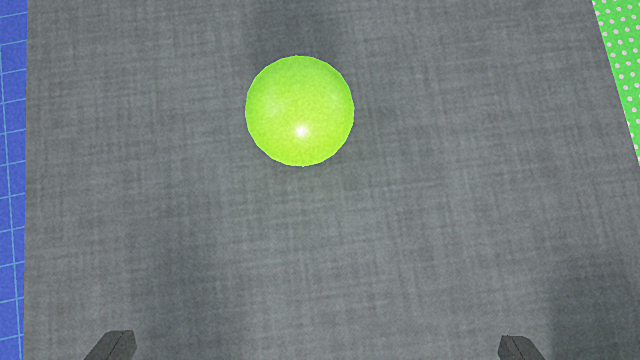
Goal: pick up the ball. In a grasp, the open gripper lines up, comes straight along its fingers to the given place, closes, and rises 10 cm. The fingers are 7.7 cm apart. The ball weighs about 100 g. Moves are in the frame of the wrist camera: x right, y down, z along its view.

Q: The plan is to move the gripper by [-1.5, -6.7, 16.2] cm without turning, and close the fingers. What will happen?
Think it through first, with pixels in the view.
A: Open fingertips: [233, 126] and [357, 128]
Their height above the table: 4.0 cm
Way in: clear.
The fingers overlap it by 2.2 cm from their tips.
Width at the pads: 6.2 cm
Once gripped, the pads press on it about 20° from head-on.
Weight: about 100 g
Center of mass: [299, 112]
The pads can hold that.
Answer: It's held firmly, and lifts cleanly.
